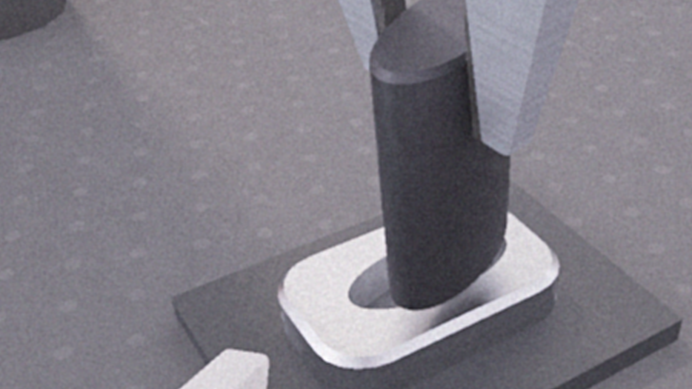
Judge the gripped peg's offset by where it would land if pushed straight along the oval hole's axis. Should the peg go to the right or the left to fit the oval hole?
It should go to the left.

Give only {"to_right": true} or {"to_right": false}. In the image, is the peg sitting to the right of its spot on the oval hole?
{"to_right": true}

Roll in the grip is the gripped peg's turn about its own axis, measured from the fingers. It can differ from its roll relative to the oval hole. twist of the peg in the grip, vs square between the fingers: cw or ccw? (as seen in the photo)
ccw

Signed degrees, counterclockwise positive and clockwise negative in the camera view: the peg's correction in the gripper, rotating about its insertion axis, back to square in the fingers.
-22°

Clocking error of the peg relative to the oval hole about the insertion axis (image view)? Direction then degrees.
CCW 30 deg

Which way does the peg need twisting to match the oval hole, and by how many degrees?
Clockwise, 30°

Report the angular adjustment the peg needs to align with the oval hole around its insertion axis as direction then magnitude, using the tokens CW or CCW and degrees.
CW 30

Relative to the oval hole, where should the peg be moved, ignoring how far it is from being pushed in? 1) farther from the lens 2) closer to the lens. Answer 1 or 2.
1

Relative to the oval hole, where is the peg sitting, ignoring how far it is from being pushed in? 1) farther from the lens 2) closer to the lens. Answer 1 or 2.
2
